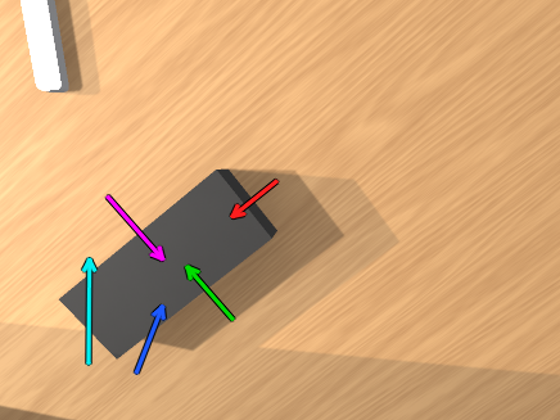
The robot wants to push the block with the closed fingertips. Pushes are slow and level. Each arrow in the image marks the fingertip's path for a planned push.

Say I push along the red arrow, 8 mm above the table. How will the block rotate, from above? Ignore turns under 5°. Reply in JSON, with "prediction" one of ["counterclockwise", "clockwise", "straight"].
{"prediction": "straight"}
